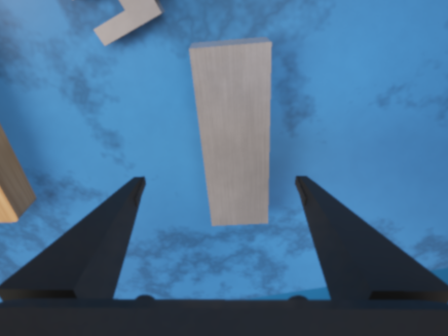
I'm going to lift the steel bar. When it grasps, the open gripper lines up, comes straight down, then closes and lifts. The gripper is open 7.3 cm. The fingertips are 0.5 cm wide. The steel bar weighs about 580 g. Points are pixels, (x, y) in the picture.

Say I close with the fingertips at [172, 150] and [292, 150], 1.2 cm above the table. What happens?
It's held firmly, and lifts cleanly.
